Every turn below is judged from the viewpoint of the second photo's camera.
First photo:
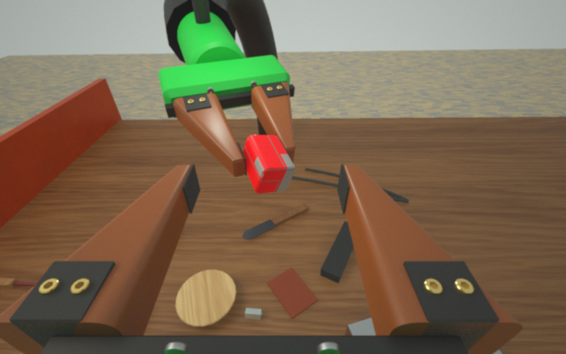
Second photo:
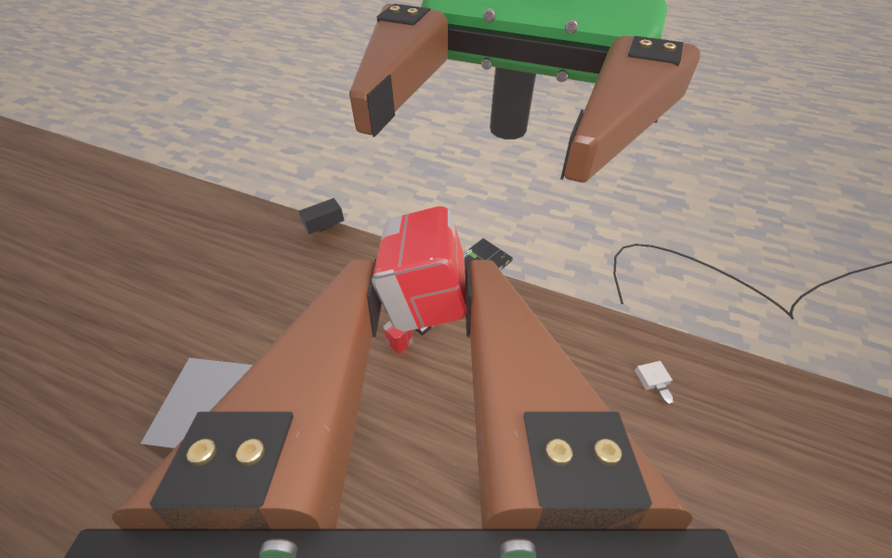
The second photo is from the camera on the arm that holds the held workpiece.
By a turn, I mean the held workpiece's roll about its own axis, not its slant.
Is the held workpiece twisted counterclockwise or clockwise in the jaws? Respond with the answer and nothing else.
counterclockwise
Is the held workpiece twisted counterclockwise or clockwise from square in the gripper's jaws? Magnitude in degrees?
counterclockwise, 16°
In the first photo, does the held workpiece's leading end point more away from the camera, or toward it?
toward
